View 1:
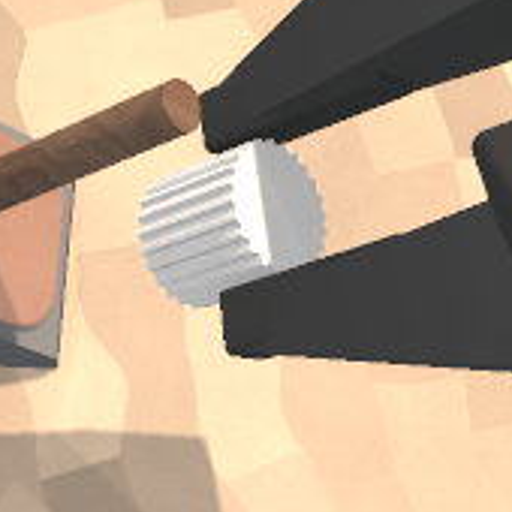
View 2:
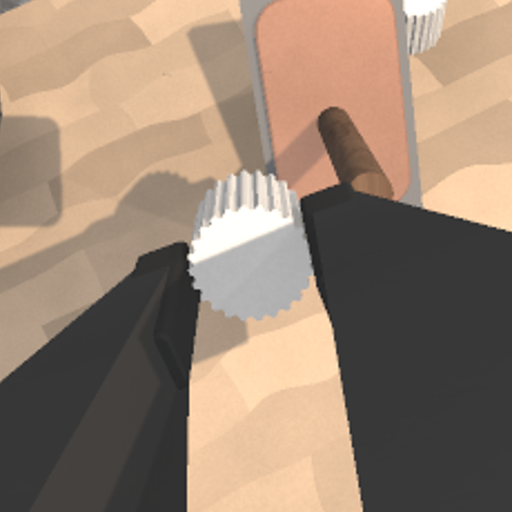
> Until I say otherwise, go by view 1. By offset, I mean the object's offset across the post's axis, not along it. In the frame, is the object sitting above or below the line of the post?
Below
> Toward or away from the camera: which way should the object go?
Away from the camera
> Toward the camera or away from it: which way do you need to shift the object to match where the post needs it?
Away
